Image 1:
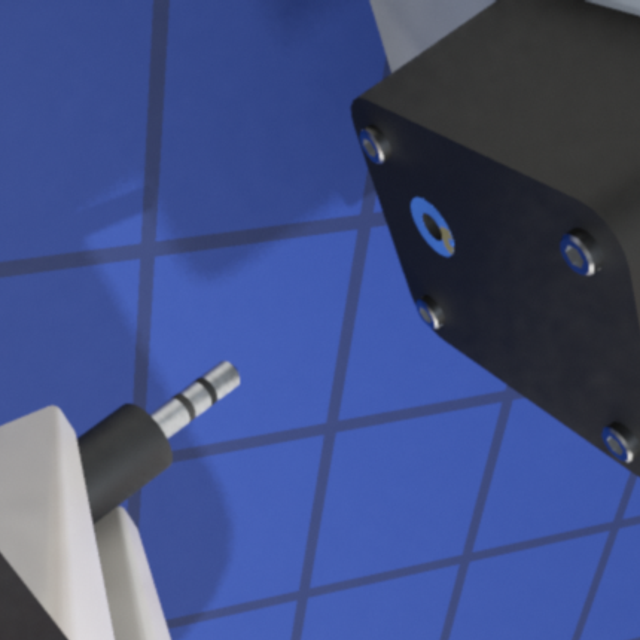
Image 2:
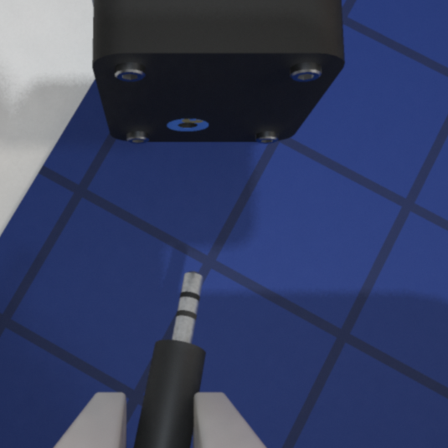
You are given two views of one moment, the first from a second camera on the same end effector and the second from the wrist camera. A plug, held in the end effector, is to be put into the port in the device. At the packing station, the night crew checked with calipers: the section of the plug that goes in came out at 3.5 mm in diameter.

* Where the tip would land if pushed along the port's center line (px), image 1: (434, 233)
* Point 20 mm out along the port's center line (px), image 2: (188, 230)
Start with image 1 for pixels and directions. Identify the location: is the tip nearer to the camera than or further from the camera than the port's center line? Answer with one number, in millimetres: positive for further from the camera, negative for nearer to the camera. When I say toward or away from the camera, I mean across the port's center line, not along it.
1
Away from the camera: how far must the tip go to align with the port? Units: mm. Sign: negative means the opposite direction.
-1
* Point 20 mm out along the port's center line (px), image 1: (286, 326)
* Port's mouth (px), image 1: (432, 226)
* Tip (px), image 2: (194, 274)
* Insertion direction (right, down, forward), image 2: [0.00, -0.98, 0.18]
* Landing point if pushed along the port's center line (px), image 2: (192, 125)
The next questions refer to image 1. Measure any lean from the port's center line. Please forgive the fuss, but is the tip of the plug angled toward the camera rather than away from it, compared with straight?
No
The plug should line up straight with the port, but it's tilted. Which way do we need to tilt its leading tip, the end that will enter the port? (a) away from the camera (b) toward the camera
b
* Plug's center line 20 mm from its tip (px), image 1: (106, 465)
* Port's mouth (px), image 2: (187, 125)
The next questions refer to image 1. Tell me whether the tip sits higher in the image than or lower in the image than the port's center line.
Lower
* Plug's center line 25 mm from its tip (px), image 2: (168, 414)
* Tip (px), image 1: (232, 371)
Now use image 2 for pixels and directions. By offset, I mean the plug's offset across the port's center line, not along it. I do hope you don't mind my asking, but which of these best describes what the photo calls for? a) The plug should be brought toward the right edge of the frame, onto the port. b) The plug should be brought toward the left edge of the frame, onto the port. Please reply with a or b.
b
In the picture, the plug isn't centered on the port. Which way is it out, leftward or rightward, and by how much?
Rightward, 1 mm
